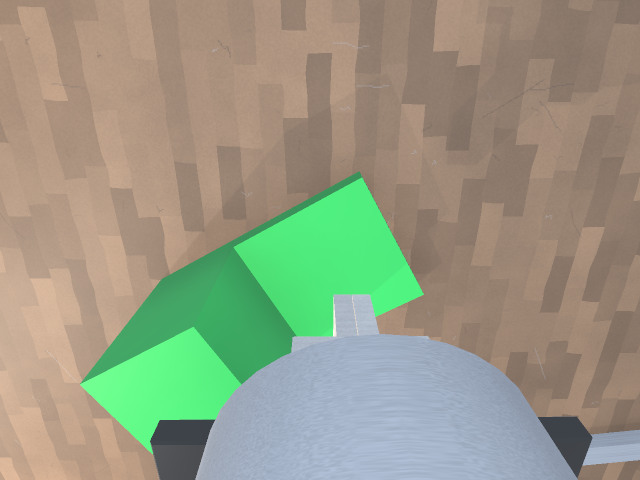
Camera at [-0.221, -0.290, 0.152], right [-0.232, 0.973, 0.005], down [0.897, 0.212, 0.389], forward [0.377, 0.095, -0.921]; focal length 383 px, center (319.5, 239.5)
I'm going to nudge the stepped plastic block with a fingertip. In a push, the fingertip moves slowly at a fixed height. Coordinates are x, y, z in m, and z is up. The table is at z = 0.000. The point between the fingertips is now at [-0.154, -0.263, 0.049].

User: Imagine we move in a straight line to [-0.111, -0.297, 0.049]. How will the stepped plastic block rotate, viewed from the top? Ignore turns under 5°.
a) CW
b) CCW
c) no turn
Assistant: a
